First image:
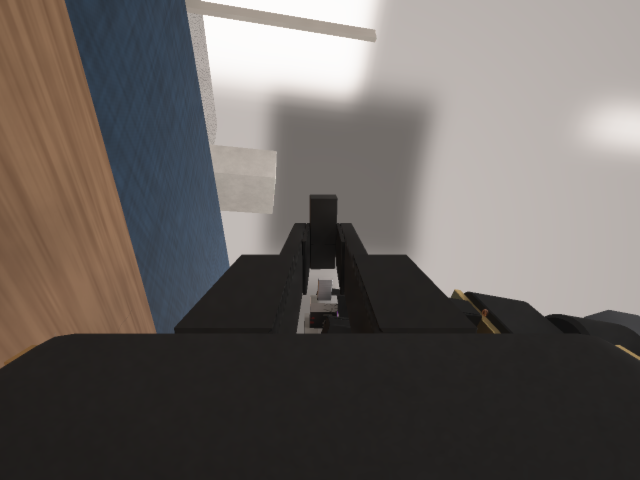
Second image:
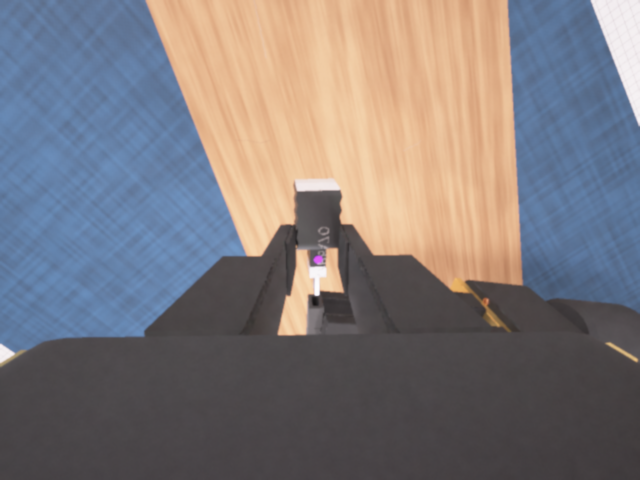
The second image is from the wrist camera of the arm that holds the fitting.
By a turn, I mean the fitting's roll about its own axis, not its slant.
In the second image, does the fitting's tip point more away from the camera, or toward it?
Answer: Away
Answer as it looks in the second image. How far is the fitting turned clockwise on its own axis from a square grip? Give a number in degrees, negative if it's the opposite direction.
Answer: -7
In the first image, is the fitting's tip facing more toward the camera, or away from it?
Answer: Toward
